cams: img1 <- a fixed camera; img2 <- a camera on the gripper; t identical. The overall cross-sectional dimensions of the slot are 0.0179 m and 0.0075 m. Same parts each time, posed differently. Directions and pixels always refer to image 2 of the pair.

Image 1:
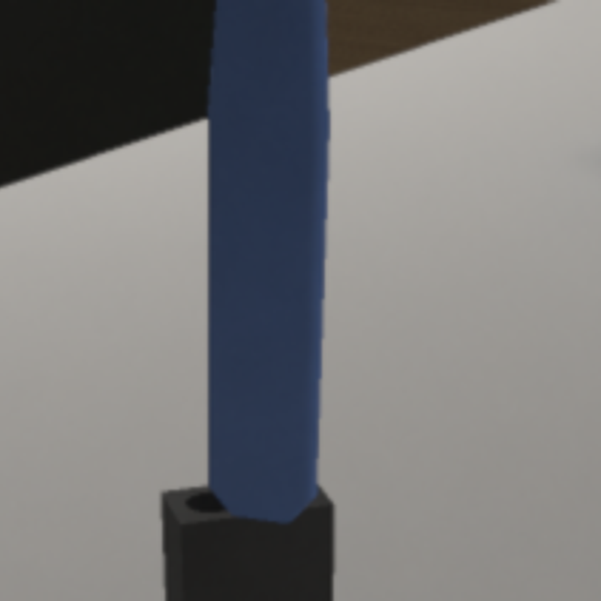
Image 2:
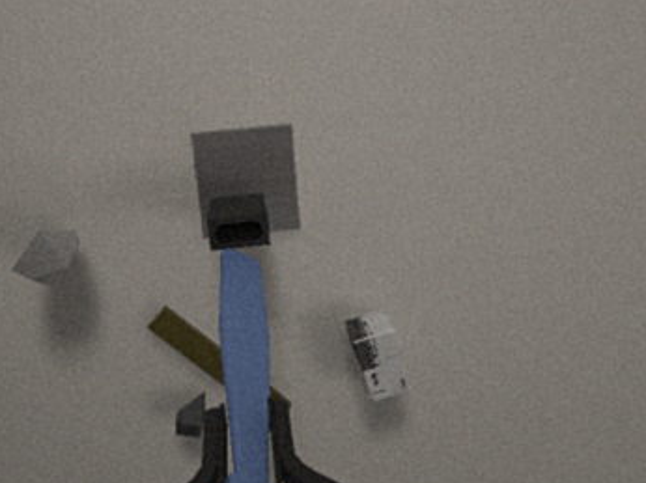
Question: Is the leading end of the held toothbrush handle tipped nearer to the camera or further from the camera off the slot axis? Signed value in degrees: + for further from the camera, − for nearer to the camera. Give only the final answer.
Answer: -6
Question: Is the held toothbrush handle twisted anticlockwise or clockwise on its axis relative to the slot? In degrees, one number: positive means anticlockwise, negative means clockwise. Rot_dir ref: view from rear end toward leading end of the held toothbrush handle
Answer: -31
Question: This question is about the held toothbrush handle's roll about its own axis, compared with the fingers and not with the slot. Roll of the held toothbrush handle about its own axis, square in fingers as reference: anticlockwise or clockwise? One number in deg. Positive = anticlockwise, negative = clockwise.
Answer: -31
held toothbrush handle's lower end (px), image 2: (240, 256)
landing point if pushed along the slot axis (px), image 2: (240, 255)

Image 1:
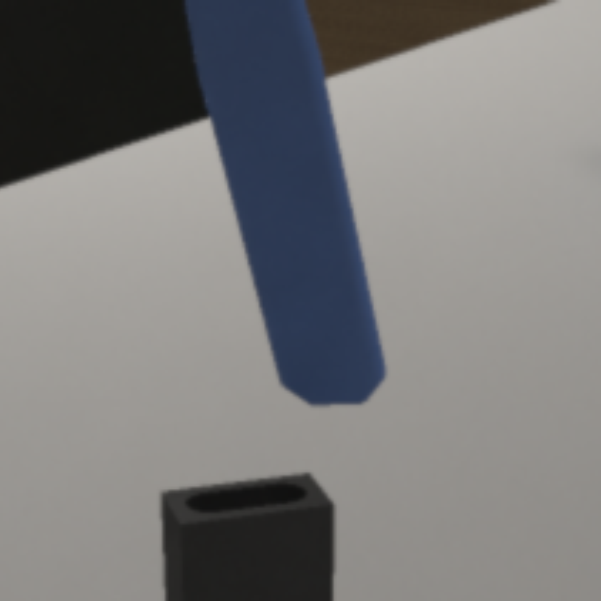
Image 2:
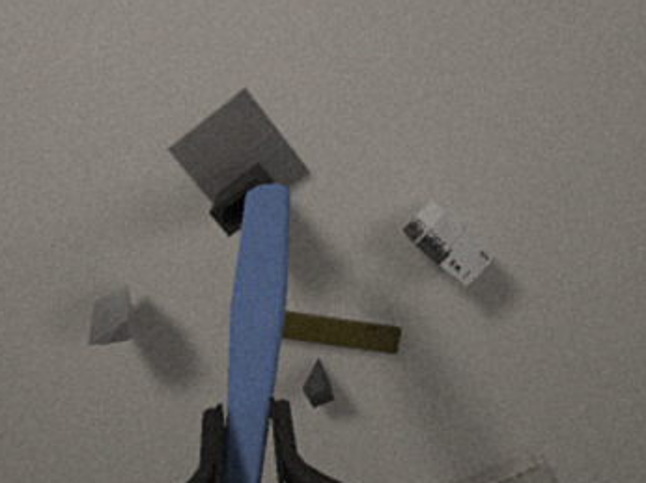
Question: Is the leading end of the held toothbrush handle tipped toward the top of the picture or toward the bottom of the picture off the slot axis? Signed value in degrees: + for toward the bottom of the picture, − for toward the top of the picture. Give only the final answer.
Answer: -24
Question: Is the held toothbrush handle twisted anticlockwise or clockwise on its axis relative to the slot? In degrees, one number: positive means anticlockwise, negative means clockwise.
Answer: -30
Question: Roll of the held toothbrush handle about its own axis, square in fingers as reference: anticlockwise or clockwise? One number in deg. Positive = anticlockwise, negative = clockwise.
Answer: 5
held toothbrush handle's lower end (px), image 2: (269, 188)
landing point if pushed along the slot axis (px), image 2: (269, 181)

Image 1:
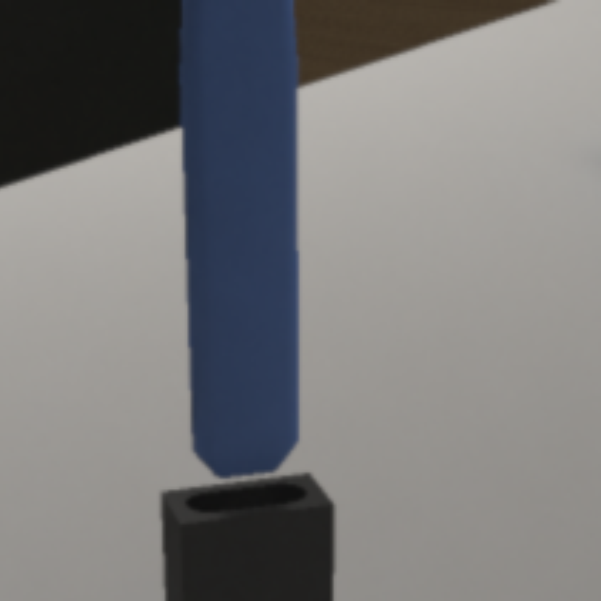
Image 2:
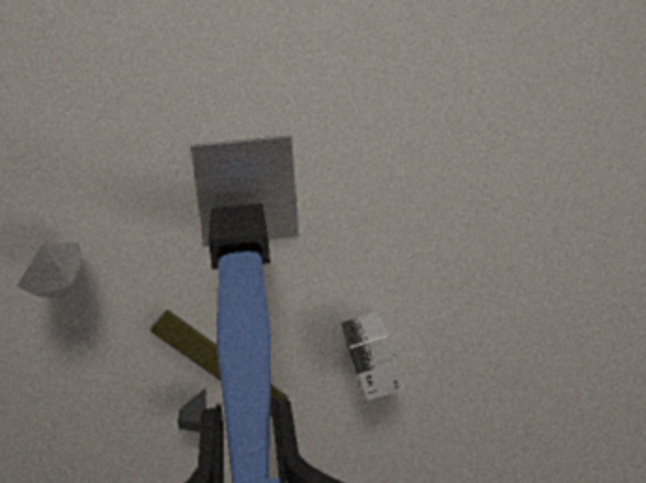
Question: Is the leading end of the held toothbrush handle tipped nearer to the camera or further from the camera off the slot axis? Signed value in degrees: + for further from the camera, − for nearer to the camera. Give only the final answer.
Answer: 0
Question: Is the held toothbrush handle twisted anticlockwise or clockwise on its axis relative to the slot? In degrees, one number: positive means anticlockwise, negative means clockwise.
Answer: 0
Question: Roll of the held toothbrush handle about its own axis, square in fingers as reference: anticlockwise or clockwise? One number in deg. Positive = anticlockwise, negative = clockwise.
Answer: 0
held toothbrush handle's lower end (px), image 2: (239, 256)
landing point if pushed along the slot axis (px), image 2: (239, 252)

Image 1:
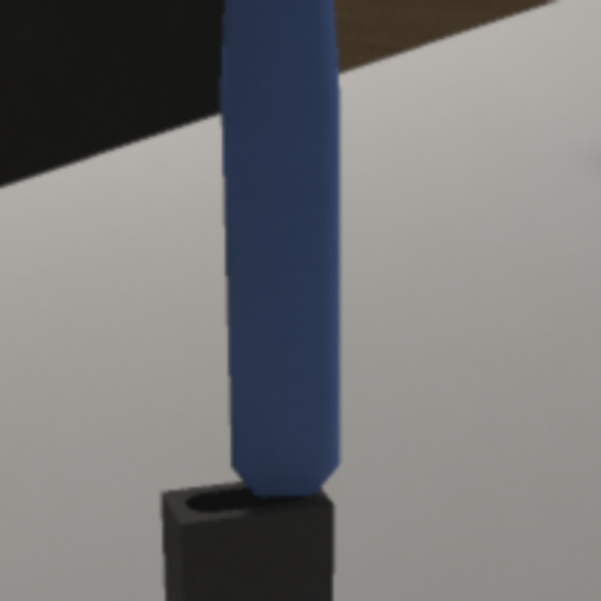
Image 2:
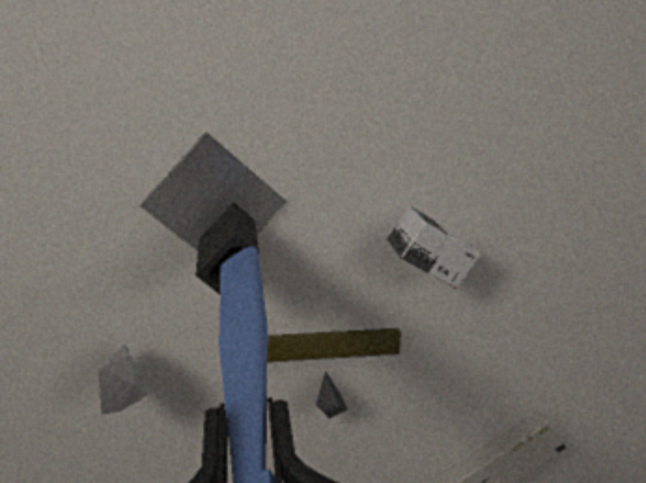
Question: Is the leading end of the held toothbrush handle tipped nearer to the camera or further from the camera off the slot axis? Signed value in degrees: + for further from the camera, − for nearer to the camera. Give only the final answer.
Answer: 0
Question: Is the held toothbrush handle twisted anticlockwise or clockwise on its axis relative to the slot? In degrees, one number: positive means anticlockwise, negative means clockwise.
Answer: -14
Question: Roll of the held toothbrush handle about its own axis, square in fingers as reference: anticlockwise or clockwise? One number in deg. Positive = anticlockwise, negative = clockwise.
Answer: 28
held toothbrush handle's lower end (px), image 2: (239, 256)
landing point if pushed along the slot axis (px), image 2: (239, 255)
